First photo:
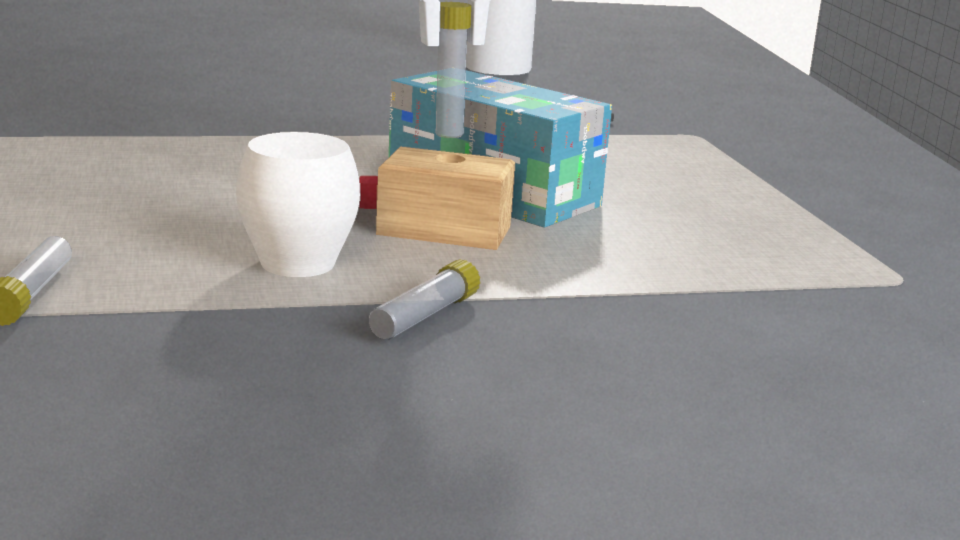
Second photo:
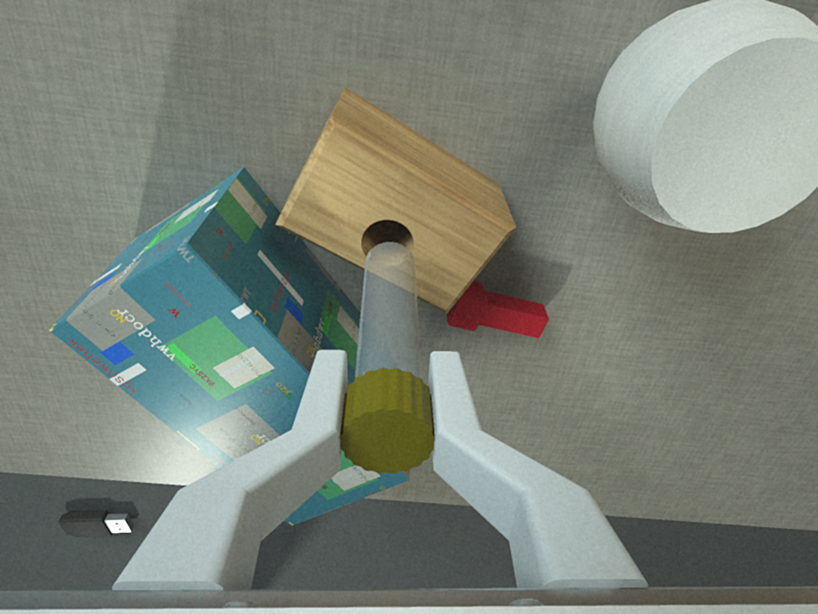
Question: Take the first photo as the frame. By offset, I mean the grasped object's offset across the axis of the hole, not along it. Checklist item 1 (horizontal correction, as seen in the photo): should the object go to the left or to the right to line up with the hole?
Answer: Right
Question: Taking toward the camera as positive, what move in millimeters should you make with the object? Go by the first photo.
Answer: -1.1 mm
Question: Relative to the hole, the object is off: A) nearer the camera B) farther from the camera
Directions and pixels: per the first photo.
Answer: A
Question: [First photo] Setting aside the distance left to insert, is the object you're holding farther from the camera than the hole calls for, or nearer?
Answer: Nearer
